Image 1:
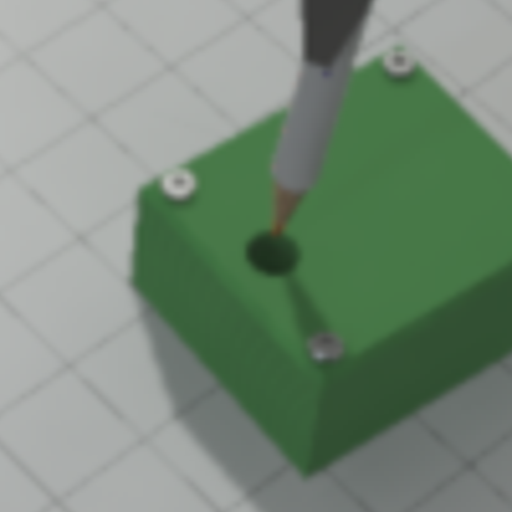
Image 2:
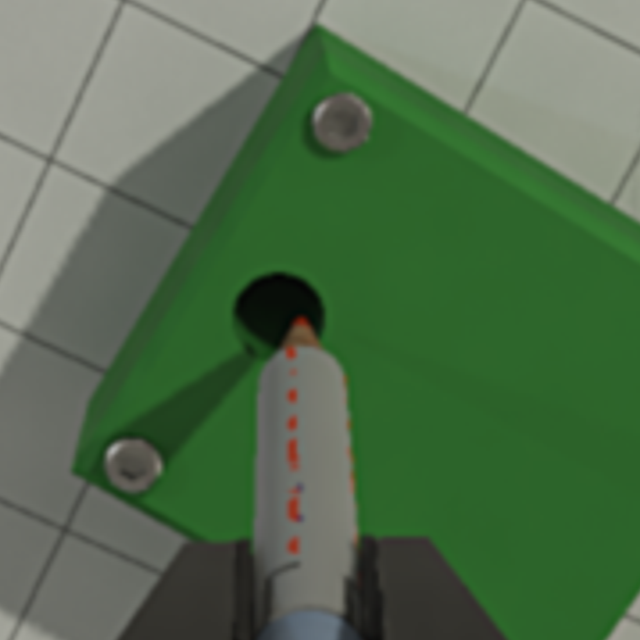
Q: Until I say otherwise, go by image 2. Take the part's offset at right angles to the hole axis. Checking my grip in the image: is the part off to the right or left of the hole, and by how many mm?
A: Right, 2 mm
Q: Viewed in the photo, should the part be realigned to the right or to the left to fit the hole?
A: Left
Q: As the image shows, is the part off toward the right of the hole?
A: Yes
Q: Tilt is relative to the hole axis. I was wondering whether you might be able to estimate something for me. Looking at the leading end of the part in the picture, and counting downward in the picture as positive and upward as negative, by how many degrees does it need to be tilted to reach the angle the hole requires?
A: +5°
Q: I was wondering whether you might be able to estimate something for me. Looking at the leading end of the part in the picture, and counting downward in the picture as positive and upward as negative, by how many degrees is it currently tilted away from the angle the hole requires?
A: -5°
